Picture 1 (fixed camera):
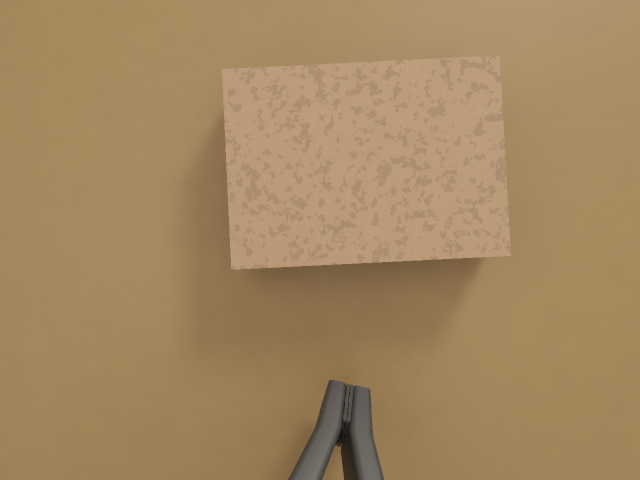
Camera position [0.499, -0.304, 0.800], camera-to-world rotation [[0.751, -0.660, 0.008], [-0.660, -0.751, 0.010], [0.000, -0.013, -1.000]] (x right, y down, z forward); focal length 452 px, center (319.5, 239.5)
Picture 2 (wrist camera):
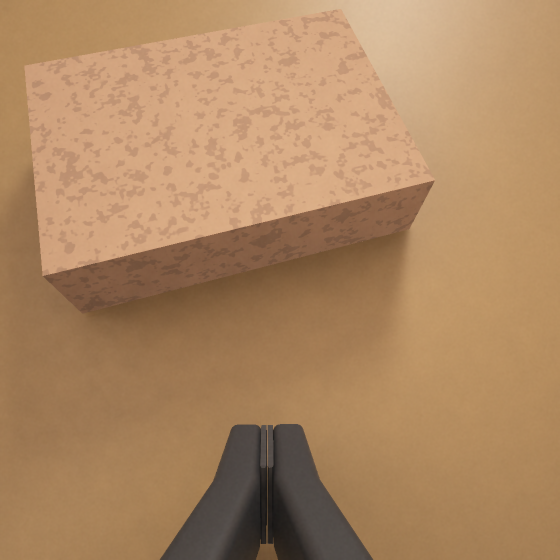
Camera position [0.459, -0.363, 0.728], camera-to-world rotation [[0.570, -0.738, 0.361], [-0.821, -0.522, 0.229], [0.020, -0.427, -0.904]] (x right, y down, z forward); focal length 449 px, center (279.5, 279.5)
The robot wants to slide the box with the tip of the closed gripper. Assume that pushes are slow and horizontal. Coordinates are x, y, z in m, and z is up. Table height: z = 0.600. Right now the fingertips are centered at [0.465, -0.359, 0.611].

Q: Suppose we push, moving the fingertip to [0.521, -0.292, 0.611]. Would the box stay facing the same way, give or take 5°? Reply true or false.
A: false
